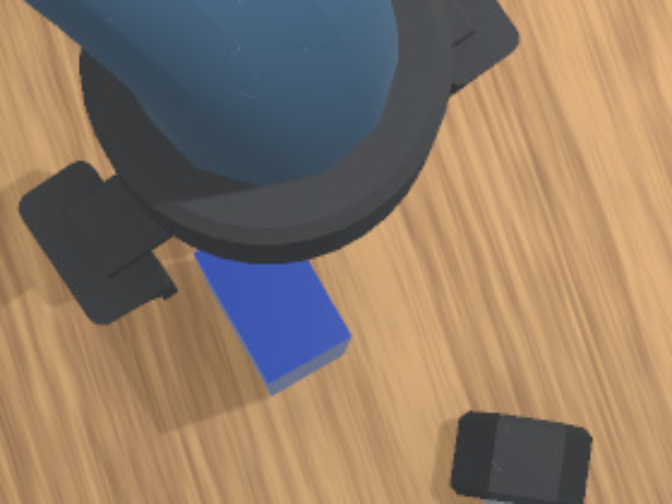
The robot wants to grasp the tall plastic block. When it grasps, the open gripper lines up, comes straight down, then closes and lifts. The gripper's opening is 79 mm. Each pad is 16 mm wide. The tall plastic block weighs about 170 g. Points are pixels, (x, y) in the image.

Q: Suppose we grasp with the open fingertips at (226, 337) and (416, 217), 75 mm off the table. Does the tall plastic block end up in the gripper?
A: Yes.
